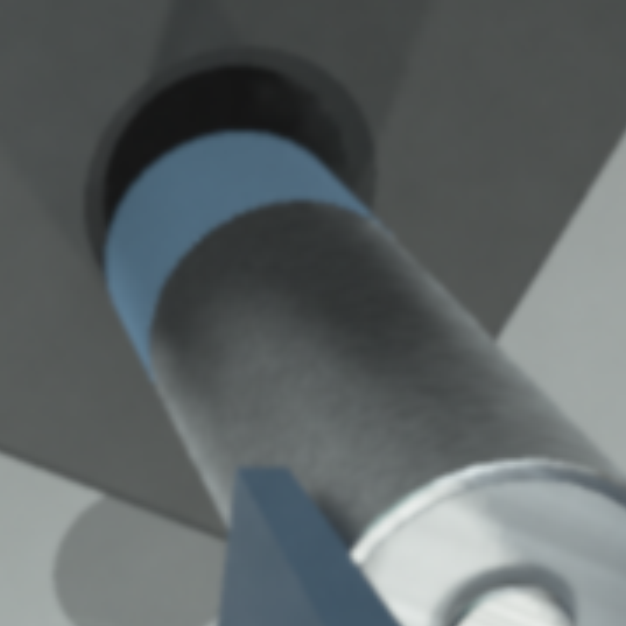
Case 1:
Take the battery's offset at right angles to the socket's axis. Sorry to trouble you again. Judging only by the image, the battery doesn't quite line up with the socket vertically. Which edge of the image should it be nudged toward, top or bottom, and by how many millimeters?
Top, 4 mm
